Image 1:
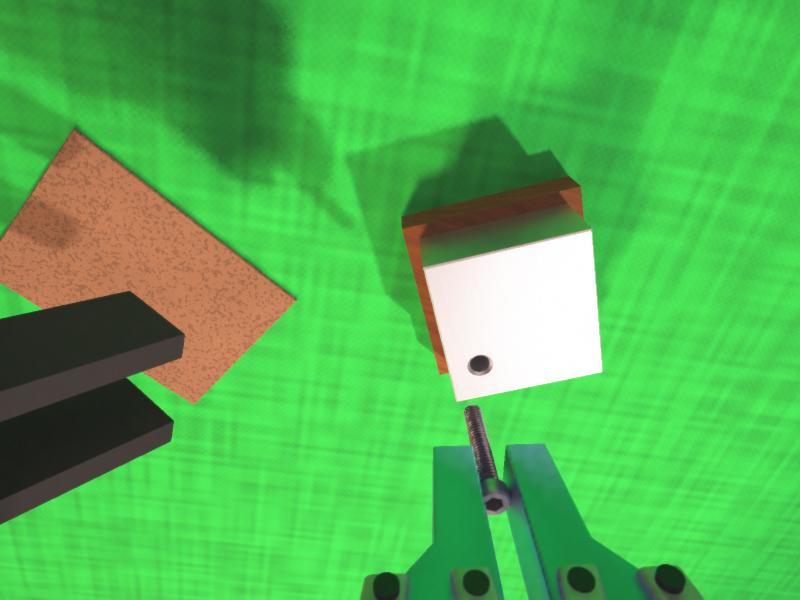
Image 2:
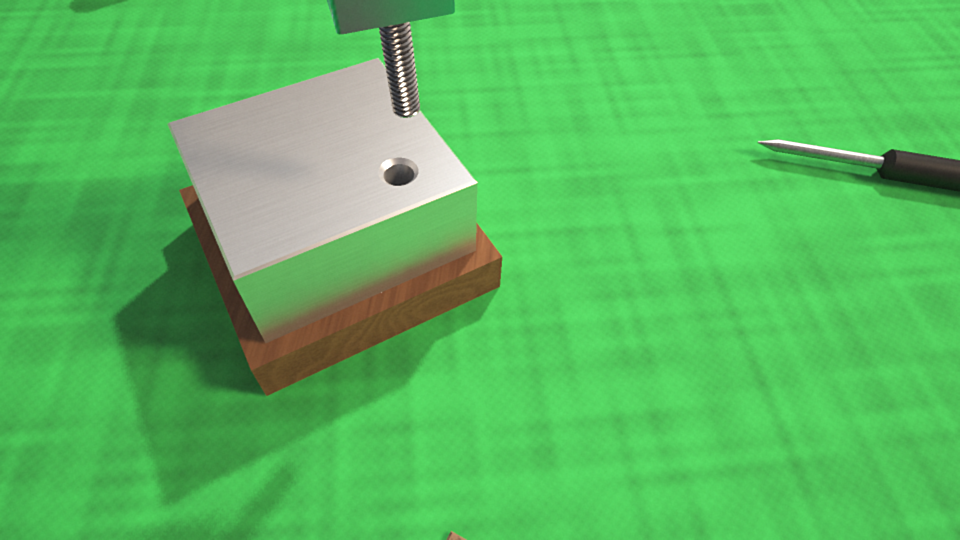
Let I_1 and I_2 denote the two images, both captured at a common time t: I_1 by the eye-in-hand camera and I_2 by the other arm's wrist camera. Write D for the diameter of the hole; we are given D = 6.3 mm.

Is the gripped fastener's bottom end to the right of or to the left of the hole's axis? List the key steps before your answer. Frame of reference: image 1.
Leading end at [472, 411], hole at [480, 365]
Gap along the axis ≈ 19.2 mm
Pushed straight in, it lands at [463, 370]
Its miss has a component of 17.5 px to the left
Scale that way ≈ 3.2 px/mm
Offset = 17.5 / 3.2 = 5.5 mm
=> Left
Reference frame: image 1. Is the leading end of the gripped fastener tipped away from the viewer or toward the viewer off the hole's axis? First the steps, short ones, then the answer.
Leading end at [472, 411]
30 mm back along its center line: [491, 492]
If it were straight, that would be at [490, 496]
The difference has a component of 3.5 px toward the viewer
At about 3.04 px/mm, that's 3.5 / 3.04 = 1.2 mm
Its rear end leans asin(1.2 / 30) = 2° that way, so its leading end points away from the viewer
=> Away
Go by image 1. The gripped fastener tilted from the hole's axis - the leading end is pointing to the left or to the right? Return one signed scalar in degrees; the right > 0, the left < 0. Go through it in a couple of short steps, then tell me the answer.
Leading end at [472, 411]
30 mm back along its center line: [491, 492]
If it were straight, that would be at [490, 496]
The difference has a component of 1.5 px to the right
At about 4.34 px/mm, that's 1.5 / 4.34 = 0.3 mm
Its rear end leans asin(0.3 / 30) = 1° that way, so its leading end points to the left
=> -1
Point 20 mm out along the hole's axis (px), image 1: [491, 407]
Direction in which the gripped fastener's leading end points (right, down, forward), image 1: [-0.02, -0.43, 0.90]
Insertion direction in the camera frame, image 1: [-0.02, -0.47, 0.88]
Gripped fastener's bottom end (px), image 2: [406, 109]
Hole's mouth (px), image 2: [398, 171]
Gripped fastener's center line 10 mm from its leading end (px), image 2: [399, 59]
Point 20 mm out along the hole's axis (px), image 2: [388, 89]
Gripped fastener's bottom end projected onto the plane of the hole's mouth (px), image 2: [413, 187]
